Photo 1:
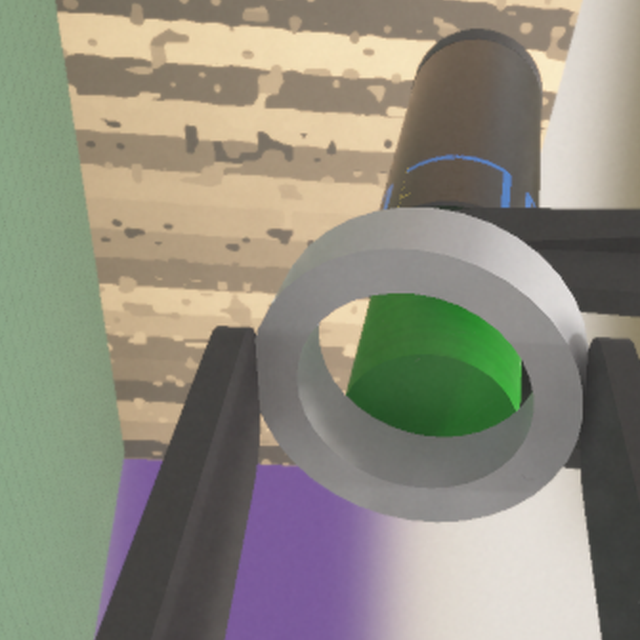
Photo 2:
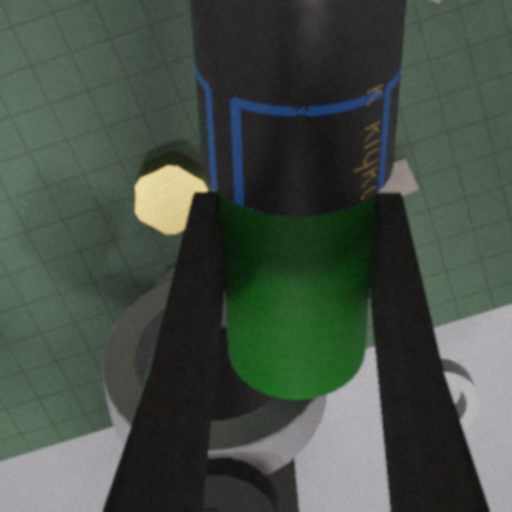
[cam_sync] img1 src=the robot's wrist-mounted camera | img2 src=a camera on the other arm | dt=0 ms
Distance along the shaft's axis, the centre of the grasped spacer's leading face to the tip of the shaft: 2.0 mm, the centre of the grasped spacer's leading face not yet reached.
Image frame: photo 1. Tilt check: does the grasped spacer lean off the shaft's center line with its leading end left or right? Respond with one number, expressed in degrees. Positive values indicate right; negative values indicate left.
5
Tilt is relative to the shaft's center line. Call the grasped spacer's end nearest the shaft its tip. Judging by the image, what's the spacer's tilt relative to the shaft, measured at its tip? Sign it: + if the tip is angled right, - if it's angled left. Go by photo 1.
5°
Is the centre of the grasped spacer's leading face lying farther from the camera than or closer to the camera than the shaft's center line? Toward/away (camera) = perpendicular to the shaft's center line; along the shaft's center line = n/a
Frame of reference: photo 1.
Closer
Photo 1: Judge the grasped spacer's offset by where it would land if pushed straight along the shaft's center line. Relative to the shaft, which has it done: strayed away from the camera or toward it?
toward
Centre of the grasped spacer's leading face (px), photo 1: (428, 347)
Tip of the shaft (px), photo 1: (429, 427)
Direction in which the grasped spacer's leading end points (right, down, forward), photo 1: [0.19, -0.53, 0.83]
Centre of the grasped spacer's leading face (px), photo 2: (215, 351)
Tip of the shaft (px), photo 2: (296, 345)
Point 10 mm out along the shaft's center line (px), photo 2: (296, 382)
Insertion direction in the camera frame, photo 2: [0.00, -0.83, -0.55]
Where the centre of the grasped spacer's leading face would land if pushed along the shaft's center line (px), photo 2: (215, 343)
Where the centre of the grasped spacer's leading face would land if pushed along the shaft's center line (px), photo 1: (430, 339)
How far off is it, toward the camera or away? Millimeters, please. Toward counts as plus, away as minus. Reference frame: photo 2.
-1.3 mm
